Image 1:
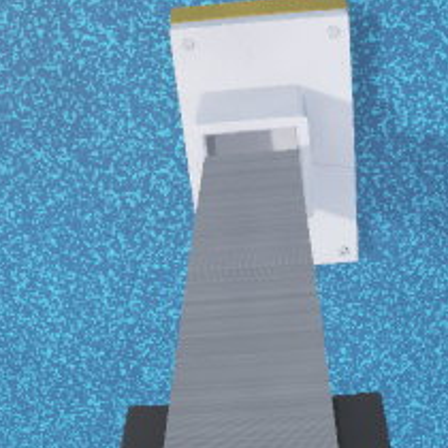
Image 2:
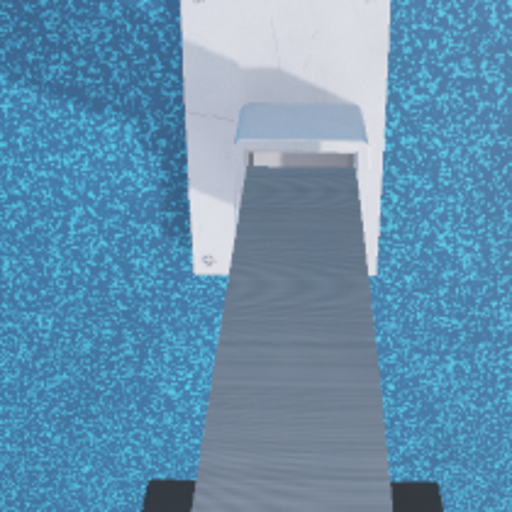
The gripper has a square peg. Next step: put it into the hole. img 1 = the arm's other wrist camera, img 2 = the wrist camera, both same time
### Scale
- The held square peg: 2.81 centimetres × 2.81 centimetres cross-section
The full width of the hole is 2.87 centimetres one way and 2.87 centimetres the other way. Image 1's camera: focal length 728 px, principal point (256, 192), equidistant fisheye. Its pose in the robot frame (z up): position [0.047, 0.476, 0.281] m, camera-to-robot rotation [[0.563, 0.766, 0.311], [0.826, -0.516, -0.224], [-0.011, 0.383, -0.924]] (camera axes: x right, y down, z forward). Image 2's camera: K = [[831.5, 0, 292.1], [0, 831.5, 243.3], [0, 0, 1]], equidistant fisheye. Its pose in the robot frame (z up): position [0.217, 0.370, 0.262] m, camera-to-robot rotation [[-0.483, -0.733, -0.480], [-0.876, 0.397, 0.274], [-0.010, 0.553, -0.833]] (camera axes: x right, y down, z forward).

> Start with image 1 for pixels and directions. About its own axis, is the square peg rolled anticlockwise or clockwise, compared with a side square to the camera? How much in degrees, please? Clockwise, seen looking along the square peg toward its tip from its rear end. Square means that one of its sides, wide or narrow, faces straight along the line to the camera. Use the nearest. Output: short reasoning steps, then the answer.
Across its tip, its midline runs from (209, 198) to (300, 190)
Square to the camera, that would run from (209, 195) to (300, 194)
So it's rolled about 5° anticlockwise
Answer: Anticlockwise, 5°
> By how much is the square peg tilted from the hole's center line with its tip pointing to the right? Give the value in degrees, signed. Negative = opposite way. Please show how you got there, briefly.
Tip at (254, 194)
50 mm back along its center line: (255, 285)
If it were straight, that would be at (254, 289)
The difference has a component of 1.6 px to the right
At about 4.05 px/mm, that's 1.6 / 4.05 = 0.4 mm
Its rear end leans asin(0.4 / 50) = 0° that way
Answer: 0
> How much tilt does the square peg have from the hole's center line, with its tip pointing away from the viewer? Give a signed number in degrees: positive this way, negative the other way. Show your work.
If it were straight, the square peg would be seen about 28° from end-on
It's seen about 27° from end-on
Its rear end leans 28 - 27 = 1° toward the viewer, so its tip points away from the viewer
Answer: 1
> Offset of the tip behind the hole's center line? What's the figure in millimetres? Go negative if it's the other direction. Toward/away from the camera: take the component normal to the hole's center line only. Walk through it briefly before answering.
Image 1: tip at (254, 194), hole at (254, 174)
Image 2: tip at (301, 215), hole at (300, 202)
Let g be the gap along the axis, d the offset away from image 1's camera, and s the offset to the right in image 1
s ≈ 0.1 mm
In image 1 it looks 6.3 mm out along the axis: 0.44 g + 0.9 d = 6.3
In image 2 it looks 3.5 mm out along the axis: 0.43 g - 0.9 d - 0.1 s = 3.5
Solving: g = 11.3 mm, d = 1.5 mm
Answer: 1.5
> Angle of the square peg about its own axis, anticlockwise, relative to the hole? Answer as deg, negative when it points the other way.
0
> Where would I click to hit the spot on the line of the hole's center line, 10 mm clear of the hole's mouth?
(254, 188)
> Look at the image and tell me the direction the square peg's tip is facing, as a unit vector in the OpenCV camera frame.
[0.00, -0.45, 0.90]
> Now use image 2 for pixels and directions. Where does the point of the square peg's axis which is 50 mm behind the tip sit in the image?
(298, 325)
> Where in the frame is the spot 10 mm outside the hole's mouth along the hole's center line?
(300, 218)
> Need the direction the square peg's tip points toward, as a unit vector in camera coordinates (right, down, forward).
[0.02, -0.49, 0.87]
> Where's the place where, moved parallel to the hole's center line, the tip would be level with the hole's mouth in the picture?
(301, 197)
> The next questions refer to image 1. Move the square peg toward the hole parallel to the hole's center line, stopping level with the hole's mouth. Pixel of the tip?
(255, 178)
